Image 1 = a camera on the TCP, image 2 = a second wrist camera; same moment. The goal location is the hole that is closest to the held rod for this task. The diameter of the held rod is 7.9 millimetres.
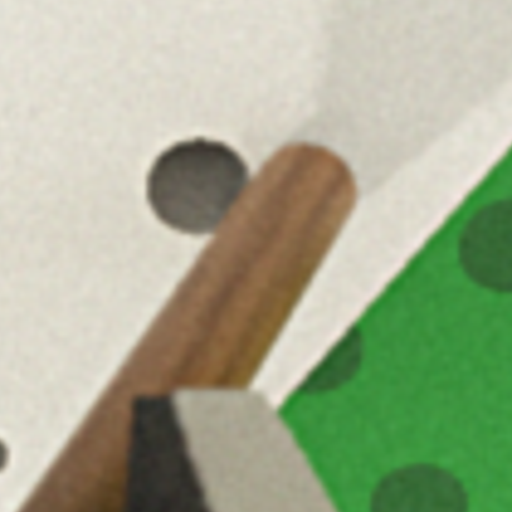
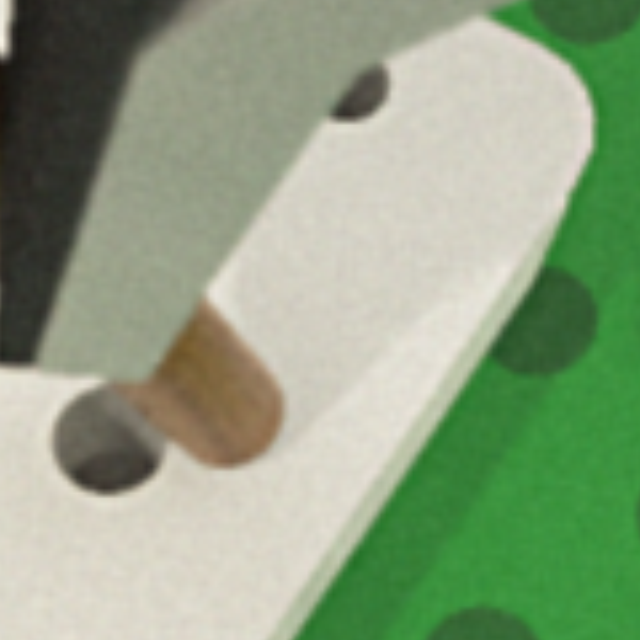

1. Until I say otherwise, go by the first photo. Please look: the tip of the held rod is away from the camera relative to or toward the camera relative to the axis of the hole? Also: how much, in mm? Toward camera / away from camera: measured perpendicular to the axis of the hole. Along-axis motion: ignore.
toward, 0.3 mm
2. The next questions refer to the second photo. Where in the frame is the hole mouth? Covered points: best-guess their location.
(109, 439)
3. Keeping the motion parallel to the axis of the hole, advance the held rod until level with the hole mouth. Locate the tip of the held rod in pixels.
(229, 423)
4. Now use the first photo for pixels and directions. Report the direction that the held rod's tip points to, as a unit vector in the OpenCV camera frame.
[0.44, -0.52, 0.73]
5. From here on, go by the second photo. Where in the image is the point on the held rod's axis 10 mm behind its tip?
(190, 374)
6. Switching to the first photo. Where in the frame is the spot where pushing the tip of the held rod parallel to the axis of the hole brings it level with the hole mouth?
(307, 179)
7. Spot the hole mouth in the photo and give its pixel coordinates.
(198, 187)
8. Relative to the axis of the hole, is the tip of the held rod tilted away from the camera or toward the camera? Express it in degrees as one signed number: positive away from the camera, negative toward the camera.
-1
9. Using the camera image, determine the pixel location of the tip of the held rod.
(307, 188)
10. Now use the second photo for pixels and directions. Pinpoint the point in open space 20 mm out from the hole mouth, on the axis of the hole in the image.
(99, 337)
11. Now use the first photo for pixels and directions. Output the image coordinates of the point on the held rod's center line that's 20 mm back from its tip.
(231, 305)
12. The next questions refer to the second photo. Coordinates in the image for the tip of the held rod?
(230, 414)
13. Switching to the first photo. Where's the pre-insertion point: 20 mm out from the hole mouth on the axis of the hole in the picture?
(191, 298)
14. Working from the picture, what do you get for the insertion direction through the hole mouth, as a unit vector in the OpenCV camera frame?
[0.19, -0.52, 0.83]
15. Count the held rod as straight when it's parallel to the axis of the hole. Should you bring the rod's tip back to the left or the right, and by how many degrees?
The left, 16°
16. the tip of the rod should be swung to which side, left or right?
left
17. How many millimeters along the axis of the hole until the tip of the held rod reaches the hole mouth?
1.8 mm
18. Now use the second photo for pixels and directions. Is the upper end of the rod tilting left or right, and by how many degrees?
Left, 16 degrees
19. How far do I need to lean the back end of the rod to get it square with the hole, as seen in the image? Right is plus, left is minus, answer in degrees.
16°
